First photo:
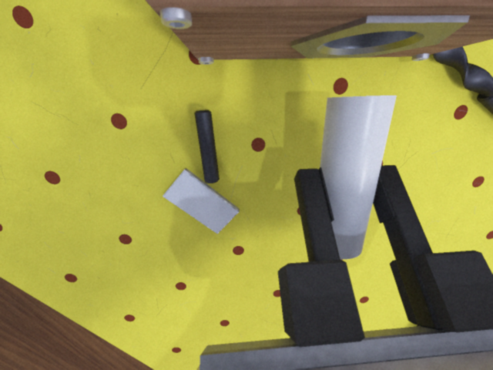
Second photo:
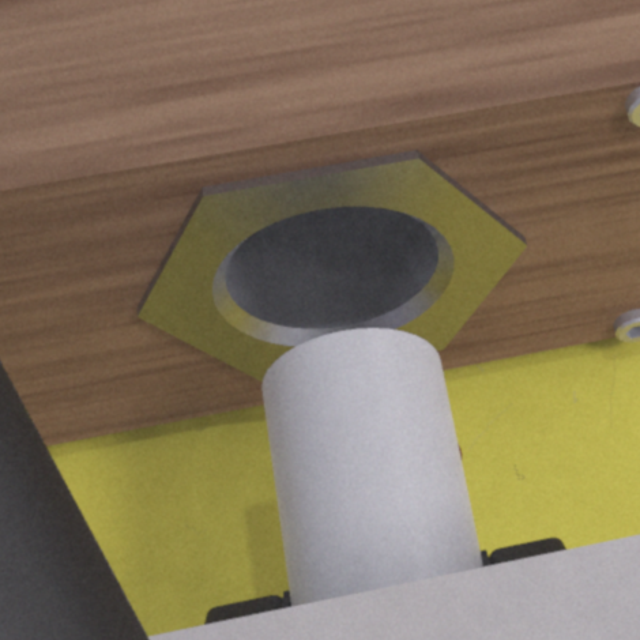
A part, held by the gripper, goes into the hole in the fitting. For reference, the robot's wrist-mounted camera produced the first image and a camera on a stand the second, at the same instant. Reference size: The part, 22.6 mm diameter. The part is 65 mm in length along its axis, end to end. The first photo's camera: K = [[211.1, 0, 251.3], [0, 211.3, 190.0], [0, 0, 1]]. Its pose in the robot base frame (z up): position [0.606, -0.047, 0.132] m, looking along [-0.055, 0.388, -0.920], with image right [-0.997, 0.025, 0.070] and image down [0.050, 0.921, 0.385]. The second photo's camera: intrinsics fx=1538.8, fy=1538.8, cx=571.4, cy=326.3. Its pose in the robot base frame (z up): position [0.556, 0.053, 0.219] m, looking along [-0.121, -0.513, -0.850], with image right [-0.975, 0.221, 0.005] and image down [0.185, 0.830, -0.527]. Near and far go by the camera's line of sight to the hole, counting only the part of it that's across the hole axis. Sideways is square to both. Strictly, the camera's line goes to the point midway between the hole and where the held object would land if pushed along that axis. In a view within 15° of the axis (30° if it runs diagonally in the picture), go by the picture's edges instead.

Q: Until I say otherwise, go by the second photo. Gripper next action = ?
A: It's lined up and straight, so push it straight in.
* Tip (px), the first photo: (359, 96)
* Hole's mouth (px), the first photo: (365, 45)
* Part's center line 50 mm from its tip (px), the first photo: (340, 216)
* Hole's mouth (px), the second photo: (335, 280)
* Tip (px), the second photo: (352, 378)
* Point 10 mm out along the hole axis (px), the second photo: (346, 343)
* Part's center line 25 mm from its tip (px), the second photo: (383, 557)
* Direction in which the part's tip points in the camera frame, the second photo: [-0.22, -0.83, 0.51]
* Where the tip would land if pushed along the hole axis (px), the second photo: (334, 274)
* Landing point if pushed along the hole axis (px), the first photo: (368, 44)
